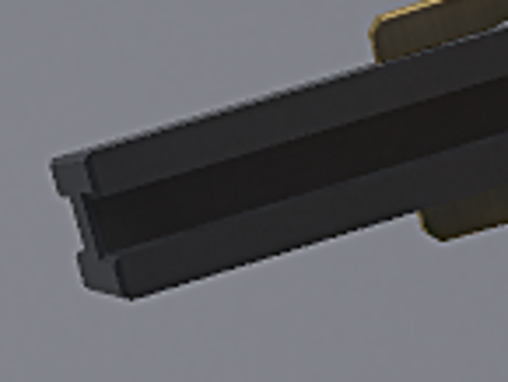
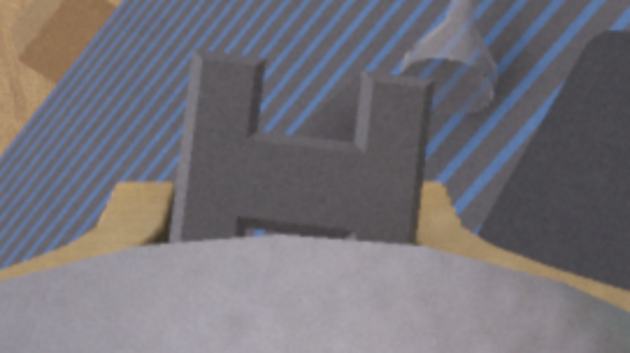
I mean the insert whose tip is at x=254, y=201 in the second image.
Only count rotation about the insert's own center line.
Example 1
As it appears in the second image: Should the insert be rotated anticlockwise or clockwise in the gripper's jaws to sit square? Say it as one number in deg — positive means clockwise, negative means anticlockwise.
-6.8

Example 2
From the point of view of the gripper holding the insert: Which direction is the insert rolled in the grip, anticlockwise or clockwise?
clockwise

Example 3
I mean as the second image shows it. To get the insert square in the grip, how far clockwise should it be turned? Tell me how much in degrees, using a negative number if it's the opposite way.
-6.8

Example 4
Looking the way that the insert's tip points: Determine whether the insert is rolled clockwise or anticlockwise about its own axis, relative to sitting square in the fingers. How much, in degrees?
6.8° clockwise
